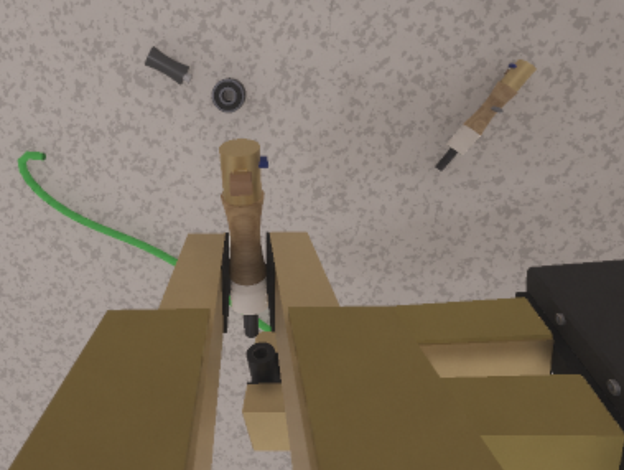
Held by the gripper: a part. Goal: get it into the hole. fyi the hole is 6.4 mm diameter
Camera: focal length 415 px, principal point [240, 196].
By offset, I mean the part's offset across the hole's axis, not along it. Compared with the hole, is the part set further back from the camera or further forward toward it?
Further forward

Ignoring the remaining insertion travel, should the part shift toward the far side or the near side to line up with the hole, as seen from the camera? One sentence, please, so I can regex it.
It should shift toward the far side.

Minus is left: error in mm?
-2 mm

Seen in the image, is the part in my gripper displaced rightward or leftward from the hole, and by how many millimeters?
Leftward, 2 mm

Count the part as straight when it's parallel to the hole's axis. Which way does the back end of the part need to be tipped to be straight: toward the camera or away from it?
The back end needs to be tipped away from the camera.

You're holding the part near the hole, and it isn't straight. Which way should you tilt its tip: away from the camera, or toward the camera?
toward

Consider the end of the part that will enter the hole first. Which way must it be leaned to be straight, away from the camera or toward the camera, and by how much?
Toward the camera, 11°

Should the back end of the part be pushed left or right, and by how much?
Left, 6°

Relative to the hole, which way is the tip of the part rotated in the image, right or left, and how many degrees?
Left, 6 degrees
